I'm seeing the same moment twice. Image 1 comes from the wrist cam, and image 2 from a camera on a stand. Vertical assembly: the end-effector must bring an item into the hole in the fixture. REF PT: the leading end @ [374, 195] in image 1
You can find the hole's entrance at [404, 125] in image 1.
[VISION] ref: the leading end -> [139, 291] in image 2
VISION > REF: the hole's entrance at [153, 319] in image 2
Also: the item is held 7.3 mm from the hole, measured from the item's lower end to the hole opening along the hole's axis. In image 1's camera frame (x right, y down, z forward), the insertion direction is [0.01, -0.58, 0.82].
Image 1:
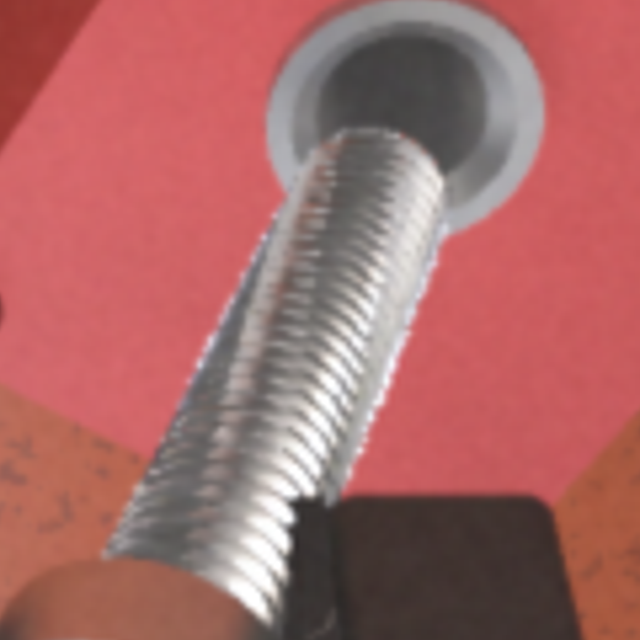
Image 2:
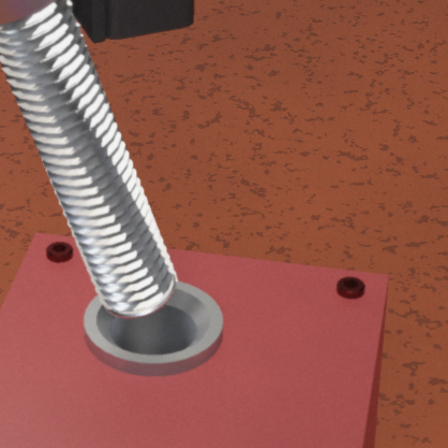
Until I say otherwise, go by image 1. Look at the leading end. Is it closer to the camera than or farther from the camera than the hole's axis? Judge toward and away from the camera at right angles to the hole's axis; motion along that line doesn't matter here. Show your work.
Image 1: leading end at [374, 195], hole at [404, 125]
Image 2: leading end at [139, 291], hole at [153, 319]
Let g be the gap along the axis, d the offset away from image 1's camera, and s the offset to the right in image 1
s ≈ -3.2 mm
In image 1 it looks 4.6 mm out along the axis: 0.48 g + 0.88 d + 0.02 s = 4.6
In image 2 it looks 4.1 mm out along the axis: 0.8 g - 0.5 d + 0.34 s = 4.1
Solving: g = 7.3 mm, d = 1.3 mm
=> Farther
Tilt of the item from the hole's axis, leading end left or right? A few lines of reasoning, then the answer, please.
Leading end at [374, 195]
50 mm back along its center line: [185, 613]
If it were straight, that would be at [453, 633]
The difference has a component of 258.7 px left
At about 17.57 px/mm, that's 258.7 / 17.57 = 14.7 mm
Its back end leans asin(14.7 / 50) = 17° that way, so its leading end points right
=> Right
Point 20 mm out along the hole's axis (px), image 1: [433, 260]
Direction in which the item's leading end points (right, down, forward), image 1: [0.31, -0.56, 0.77]
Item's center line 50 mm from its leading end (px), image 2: [31, 24]
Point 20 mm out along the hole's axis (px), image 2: [152, 209]
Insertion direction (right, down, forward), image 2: [0.03, 0.86, 0.52]
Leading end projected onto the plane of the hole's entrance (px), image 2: [140, 330]
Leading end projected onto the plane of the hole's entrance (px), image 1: [365, 149]
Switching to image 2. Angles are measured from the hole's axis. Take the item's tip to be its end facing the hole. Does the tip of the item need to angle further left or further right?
Further left
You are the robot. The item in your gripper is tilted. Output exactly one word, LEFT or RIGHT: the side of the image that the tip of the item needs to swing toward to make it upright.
LEFT
